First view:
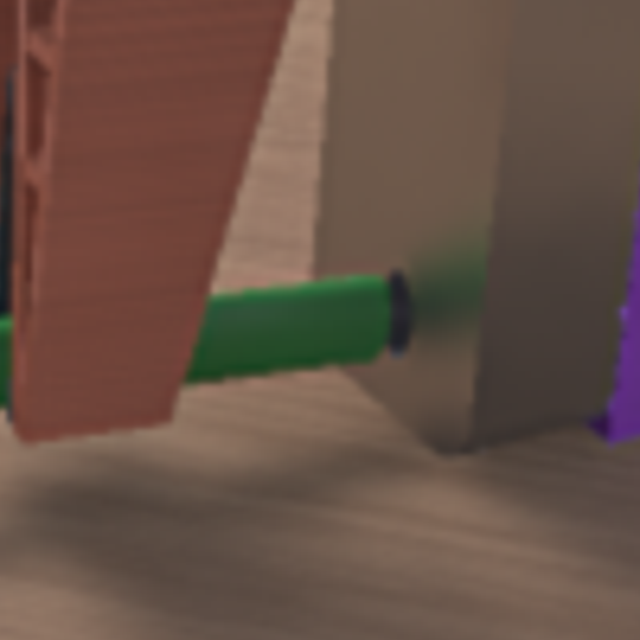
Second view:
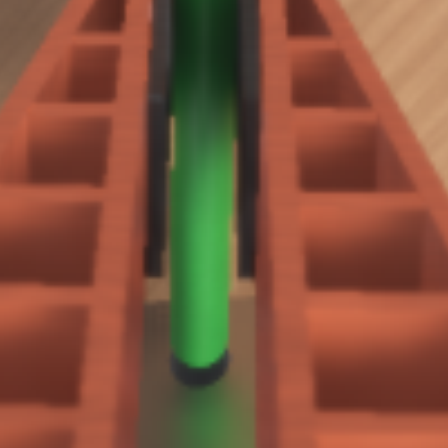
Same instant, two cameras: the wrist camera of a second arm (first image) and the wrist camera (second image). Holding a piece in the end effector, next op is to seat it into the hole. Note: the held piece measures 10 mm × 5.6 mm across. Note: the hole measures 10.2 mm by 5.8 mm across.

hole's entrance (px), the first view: (396, 314)
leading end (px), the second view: (198, 341)
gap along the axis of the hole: 2.0 mm
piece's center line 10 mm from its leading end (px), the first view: (291, 328)
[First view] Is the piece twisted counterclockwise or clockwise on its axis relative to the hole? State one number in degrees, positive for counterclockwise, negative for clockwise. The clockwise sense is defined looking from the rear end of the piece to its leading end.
0
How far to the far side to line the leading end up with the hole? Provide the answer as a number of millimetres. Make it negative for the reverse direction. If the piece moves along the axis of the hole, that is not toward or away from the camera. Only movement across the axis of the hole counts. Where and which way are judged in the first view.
0.0
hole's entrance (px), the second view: (199, 359)
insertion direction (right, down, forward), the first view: [0.92, -0.18, 0.35]
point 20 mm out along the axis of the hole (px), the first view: (225, 355)
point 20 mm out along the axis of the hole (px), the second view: (185, 171)
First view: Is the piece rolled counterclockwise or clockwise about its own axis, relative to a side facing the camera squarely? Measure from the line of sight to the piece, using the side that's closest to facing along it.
clockwise
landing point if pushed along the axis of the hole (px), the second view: (199, 359)
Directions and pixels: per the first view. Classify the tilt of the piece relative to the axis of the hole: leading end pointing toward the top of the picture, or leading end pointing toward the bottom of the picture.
down
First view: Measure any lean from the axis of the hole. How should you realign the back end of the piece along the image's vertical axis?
Tilt it down
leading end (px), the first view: (379, 317)
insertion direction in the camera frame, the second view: [0.06, 0.92, 0.38]
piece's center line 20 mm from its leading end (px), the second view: (202, 157)
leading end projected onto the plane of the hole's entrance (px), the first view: (396, 313)
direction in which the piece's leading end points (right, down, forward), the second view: [-0.02, 0.90, 0.44]
